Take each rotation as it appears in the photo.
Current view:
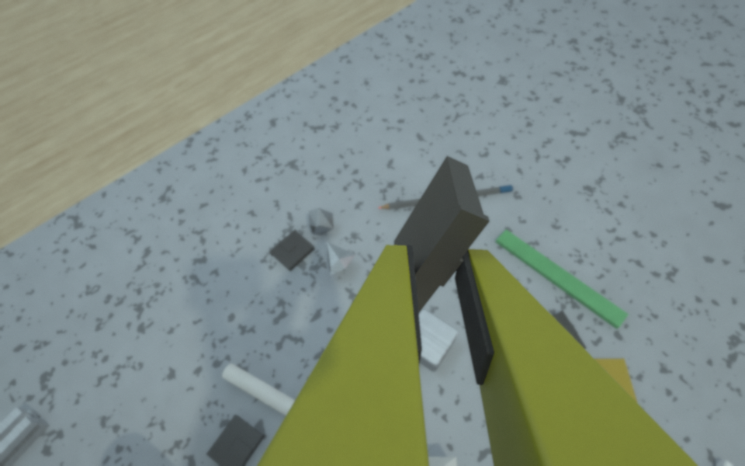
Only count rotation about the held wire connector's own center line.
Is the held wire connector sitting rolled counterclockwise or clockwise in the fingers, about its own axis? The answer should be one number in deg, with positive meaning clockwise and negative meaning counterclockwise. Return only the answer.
22
